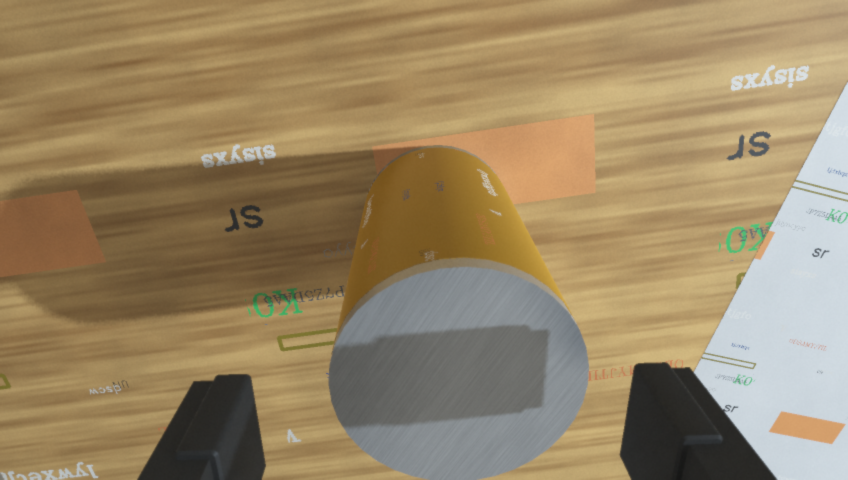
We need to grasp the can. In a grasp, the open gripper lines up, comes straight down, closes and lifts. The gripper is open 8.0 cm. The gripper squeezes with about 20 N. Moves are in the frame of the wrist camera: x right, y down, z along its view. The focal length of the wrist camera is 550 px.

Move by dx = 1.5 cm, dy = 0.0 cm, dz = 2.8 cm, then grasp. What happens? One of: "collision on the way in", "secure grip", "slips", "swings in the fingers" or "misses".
collision on the way in

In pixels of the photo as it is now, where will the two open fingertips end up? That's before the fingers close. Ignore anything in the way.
(348, 386) and (645, 377)
